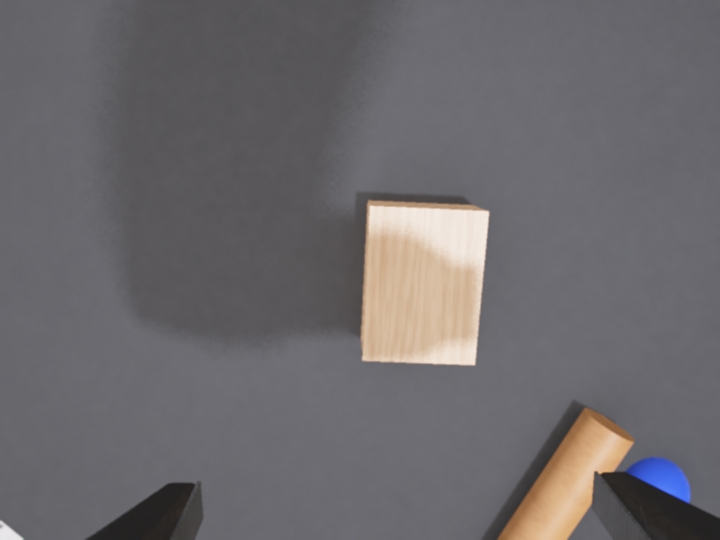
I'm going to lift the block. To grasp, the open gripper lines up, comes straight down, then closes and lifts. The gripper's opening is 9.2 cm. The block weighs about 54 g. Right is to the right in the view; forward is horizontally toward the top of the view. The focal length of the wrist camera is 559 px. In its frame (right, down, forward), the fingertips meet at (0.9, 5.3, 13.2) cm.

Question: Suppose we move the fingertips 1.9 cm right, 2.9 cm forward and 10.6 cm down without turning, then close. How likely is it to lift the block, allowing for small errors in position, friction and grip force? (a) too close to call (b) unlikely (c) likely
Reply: a

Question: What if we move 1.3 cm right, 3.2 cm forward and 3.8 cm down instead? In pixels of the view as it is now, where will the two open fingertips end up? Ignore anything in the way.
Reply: (276, 321) and (591, 315)

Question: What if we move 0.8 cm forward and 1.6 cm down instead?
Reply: (216, 433) and (568, 425)

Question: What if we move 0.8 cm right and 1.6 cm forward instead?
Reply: (234, 435) and (633, 426)

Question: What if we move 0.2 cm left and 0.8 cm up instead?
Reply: (184, 519) and (598, 509)

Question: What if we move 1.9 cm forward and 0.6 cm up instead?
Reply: (190, 439) and (611, 429)

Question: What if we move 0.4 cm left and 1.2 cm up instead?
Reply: (170, 533) and (598, 521)
